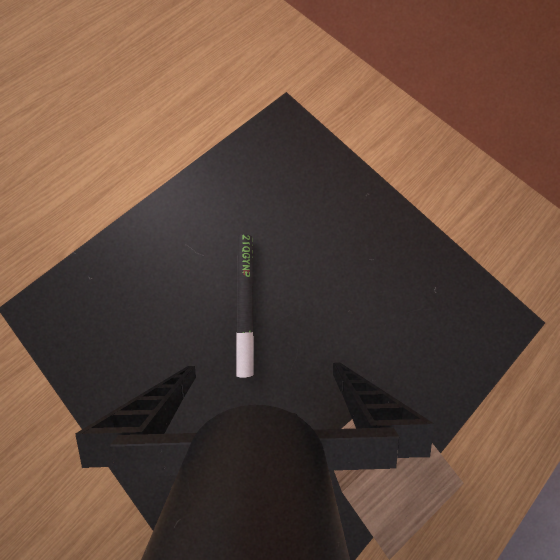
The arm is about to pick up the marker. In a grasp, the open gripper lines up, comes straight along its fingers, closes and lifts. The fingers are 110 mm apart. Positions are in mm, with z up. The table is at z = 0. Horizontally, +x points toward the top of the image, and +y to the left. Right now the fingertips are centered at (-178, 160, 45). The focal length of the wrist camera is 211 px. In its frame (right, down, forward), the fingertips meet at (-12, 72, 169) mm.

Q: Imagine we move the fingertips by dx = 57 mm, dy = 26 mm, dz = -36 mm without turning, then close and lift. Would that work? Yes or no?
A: Yes
